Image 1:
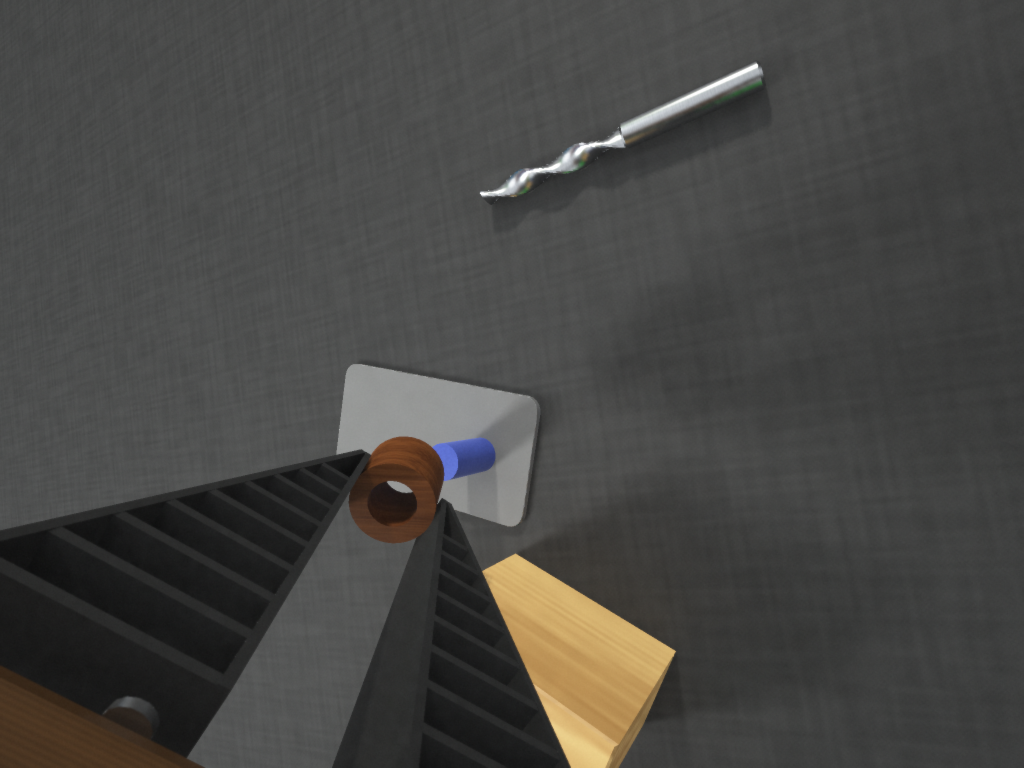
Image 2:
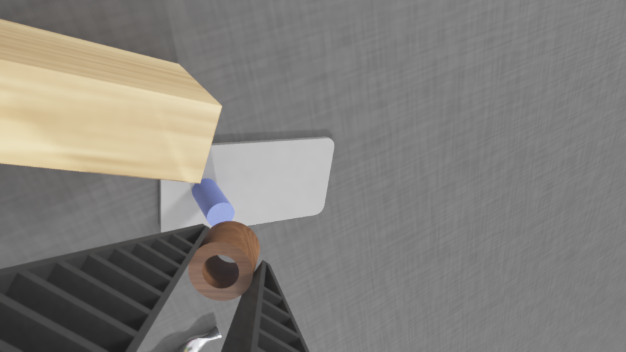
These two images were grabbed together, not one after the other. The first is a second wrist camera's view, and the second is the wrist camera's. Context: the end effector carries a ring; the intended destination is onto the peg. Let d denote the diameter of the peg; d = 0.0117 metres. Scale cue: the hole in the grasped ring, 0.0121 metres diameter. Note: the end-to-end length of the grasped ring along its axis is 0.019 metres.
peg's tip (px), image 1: (442, 462)
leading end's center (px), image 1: (405, 472)
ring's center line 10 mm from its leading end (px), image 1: (399, 487)
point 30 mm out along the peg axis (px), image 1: (377, 475)
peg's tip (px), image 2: (221, 215)
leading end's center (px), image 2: (231, 247)
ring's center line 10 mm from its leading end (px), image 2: (226, 259)
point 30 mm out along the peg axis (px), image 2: (247, 256)
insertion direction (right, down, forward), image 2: [-0.48, -0.43, 0.77]
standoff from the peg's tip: 22.2 mm
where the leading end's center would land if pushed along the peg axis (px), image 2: (212, 217)
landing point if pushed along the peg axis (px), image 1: (451, 463)
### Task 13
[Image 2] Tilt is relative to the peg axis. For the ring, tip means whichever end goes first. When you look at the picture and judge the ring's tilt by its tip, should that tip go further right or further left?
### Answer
The tip should go further left.
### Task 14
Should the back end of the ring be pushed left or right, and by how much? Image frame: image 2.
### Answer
Right, 20°
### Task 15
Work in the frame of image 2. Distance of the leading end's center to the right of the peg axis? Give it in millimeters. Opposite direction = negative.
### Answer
-3.2
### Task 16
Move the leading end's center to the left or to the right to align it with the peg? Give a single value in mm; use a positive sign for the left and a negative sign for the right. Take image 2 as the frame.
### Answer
-3.2
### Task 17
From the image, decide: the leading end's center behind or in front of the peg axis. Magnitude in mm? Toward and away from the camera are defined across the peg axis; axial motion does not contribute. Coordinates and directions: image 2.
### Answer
in front, 1.2 mm
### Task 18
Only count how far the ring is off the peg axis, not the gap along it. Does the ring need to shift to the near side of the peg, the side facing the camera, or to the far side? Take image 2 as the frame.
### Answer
far
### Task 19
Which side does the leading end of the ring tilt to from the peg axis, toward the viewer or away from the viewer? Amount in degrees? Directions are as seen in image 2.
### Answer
away, 25°
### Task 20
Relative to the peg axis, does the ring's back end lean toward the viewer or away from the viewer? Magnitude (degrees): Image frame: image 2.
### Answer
toward, 25°
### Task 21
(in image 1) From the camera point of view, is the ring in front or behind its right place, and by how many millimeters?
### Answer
In front, 3.3 mm
